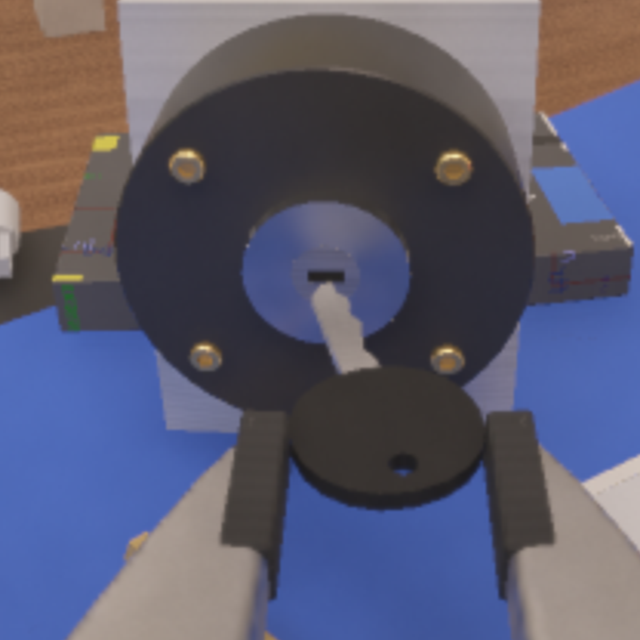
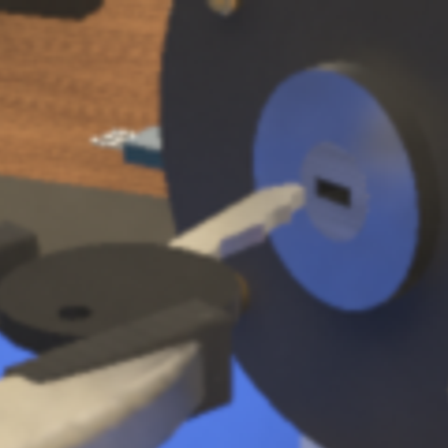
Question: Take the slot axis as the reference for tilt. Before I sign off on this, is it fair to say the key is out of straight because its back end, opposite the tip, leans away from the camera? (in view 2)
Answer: No
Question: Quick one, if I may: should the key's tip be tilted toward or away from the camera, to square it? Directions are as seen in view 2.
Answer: Toward
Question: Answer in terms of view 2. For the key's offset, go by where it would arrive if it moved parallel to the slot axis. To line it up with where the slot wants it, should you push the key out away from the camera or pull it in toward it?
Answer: Push out
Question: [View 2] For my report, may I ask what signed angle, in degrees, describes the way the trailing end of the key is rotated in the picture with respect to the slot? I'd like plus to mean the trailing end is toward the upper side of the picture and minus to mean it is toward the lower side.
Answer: -7°
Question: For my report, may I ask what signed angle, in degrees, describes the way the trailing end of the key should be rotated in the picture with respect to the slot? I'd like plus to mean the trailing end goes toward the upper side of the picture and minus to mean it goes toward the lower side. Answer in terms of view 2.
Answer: +7°
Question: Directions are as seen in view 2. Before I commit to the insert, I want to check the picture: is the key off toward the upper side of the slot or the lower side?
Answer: It's off toward the upper side in the picture.
